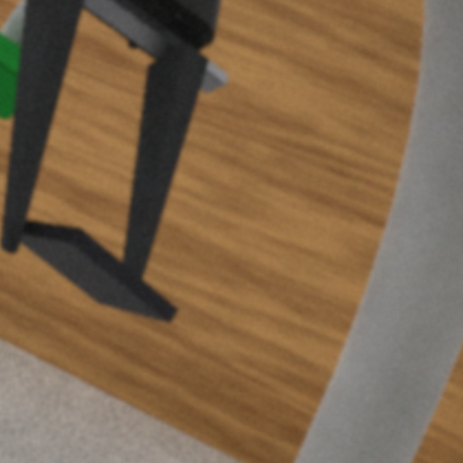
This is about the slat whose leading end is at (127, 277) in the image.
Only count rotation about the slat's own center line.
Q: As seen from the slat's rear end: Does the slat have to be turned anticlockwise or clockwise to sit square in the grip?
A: Clockwise
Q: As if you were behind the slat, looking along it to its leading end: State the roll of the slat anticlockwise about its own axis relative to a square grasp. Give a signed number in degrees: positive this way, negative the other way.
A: +10
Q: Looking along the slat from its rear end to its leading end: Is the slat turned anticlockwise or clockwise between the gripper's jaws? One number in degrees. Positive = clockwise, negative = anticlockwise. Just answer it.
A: -10
